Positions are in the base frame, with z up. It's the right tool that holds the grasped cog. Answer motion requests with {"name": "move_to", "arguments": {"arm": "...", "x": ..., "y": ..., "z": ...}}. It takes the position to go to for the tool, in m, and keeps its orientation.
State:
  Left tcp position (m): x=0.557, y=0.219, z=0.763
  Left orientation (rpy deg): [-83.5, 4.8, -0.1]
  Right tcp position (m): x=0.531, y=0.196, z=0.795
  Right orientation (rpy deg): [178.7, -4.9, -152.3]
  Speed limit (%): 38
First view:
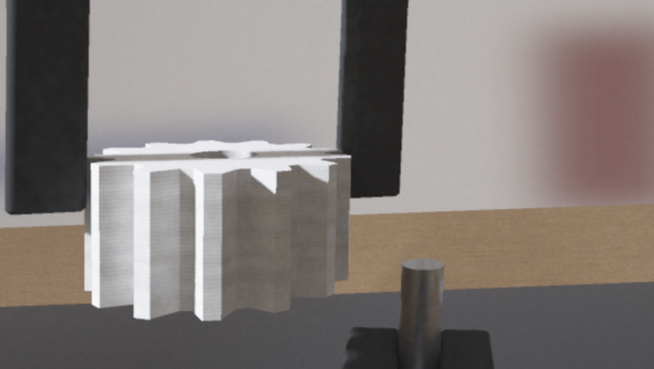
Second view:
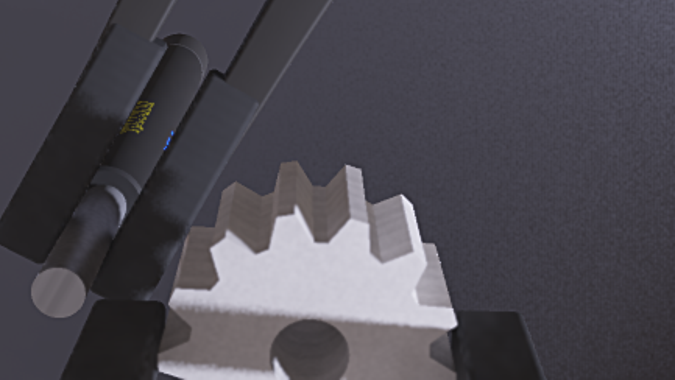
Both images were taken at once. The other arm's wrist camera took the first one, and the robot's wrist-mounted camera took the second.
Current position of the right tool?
x=0.531, y=0.196, z=0.795
